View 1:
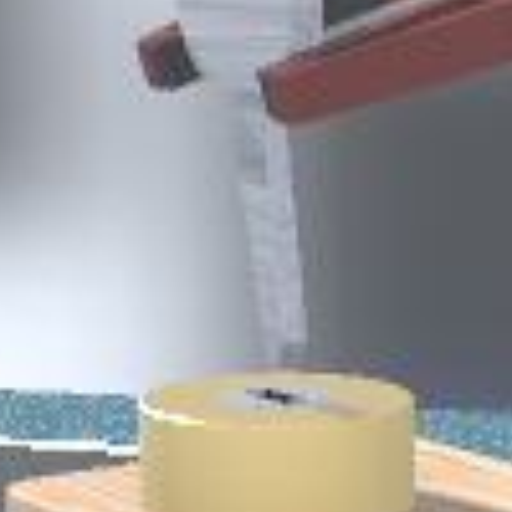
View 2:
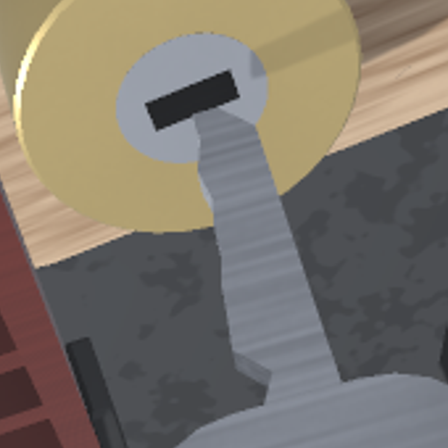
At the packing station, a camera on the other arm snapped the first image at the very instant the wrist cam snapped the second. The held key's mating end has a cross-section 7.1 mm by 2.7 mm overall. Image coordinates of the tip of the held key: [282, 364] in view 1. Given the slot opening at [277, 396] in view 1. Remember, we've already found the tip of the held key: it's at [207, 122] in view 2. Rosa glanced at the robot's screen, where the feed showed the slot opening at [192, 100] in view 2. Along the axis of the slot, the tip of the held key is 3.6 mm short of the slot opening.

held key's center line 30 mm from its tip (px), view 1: [254, 82]
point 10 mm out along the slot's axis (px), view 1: [275, 305]
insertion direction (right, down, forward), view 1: [0.00, 0.97, 0.26]
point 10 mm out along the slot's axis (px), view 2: [221, 181]
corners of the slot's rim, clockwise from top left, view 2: [144, 103], [229, 68], [240, 97], [156, 131]
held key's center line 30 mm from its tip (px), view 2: [300, 415]
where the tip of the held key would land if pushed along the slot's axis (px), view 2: [197, 94]
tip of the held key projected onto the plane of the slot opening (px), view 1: [283, 397]

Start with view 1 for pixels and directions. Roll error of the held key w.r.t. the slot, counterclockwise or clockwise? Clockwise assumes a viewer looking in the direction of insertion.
clockwise

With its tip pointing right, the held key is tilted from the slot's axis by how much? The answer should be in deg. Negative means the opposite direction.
5

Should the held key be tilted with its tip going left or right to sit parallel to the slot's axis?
left

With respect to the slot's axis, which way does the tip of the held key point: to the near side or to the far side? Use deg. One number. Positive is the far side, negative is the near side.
1

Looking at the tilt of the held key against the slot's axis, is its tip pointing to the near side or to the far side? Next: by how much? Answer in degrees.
far side, 1 degree

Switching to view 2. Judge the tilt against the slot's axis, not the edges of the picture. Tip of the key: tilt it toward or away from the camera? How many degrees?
Away, 5°

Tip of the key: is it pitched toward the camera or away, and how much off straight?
Toward, 5°

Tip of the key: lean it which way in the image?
Left
